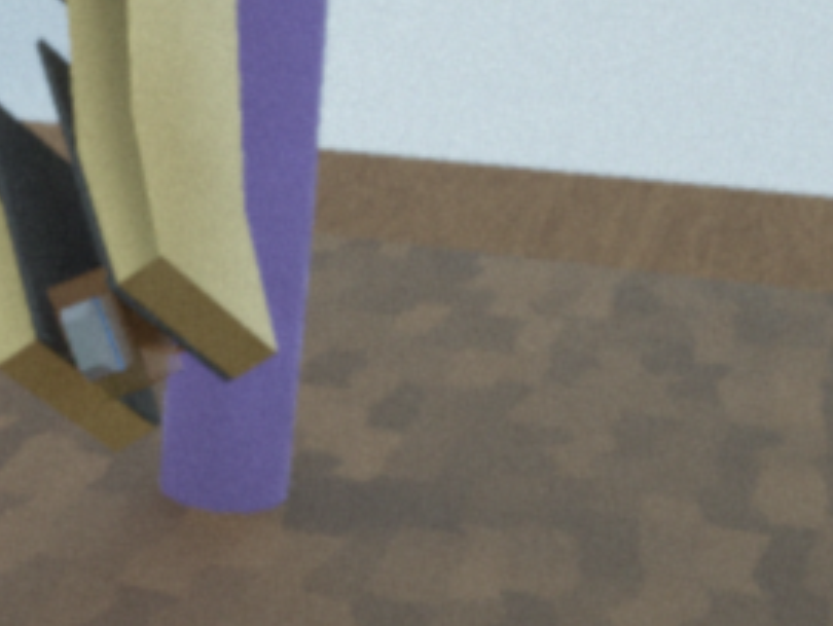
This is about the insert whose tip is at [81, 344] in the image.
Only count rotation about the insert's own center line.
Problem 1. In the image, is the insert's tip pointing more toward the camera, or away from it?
toward

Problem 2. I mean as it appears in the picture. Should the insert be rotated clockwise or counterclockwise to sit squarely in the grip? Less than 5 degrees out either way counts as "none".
counterclockwise
